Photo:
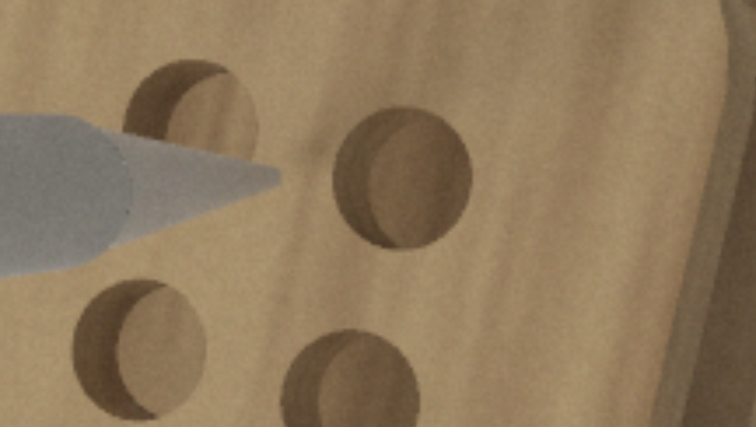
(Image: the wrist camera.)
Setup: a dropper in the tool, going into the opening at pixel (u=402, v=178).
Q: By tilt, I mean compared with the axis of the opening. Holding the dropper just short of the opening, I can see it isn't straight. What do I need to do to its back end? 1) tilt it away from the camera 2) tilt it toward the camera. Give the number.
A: 1
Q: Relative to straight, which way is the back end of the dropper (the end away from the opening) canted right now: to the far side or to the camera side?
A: Camera side
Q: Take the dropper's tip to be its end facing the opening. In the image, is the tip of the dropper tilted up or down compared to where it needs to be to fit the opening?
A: up
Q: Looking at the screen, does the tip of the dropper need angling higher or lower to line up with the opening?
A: Lower
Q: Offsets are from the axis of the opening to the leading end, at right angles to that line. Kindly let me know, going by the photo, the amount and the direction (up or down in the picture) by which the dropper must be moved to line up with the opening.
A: Up, 1.4 mm
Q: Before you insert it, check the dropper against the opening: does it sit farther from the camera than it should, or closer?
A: Farther
